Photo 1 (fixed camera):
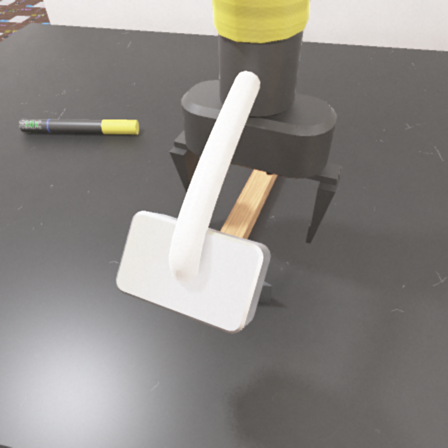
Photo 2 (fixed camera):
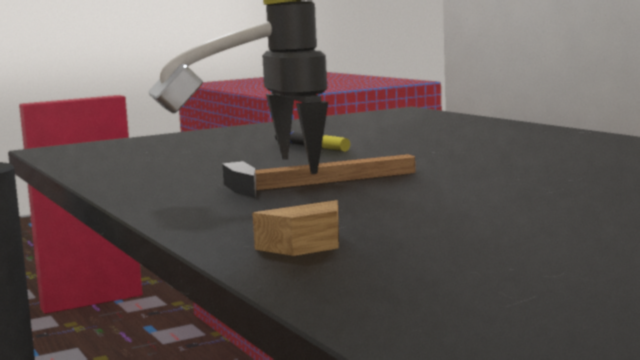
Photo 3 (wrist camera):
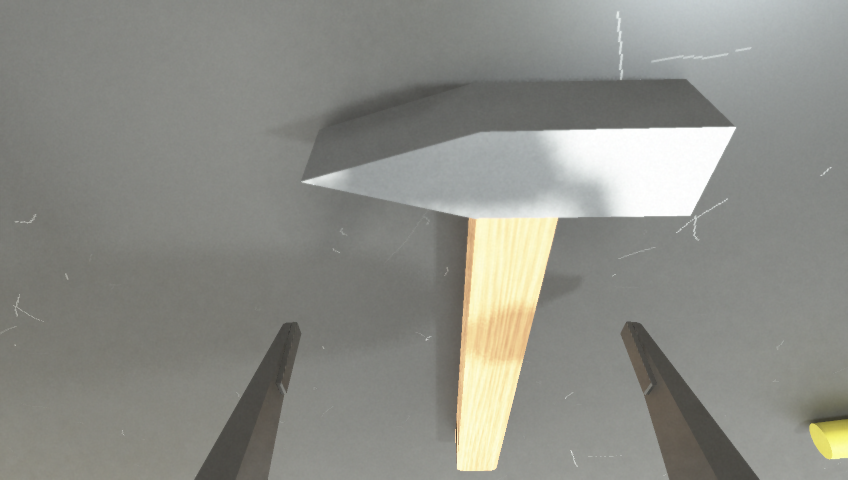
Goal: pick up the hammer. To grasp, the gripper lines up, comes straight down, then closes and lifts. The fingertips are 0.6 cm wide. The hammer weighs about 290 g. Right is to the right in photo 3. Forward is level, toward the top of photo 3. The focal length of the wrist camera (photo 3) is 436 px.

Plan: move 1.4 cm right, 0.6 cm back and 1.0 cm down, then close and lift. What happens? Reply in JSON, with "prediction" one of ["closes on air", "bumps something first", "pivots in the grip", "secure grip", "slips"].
{"prediction": "secure grip"}

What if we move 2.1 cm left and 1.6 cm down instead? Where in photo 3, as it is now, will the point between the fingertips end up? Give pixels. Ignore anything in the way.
(392, 286)

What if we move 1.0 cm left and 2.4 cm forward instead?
(427, 274)
